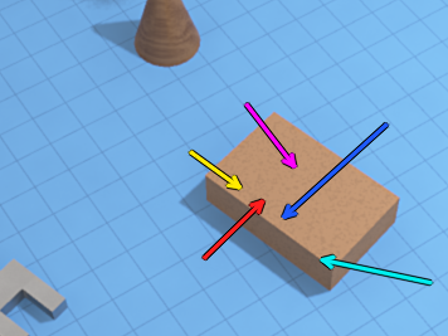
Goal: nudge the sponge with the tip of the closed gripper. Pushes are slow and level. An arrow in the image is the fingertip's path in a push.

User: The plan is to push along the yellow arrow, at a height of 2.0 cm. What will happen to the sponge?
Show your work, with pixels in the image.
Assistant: The push goes from (191, 152) to (239, 187).
In the image, it goes mostly right.
The center of mass is at (301, 198). Projected to the push's height, it's at (301, 192).
The push's line passes below the center of mass.
Pushing right, below the center of mass, turns it counterclockwise.
Answer: It slides, and turns counterclockwise by about 15° (seen from above).
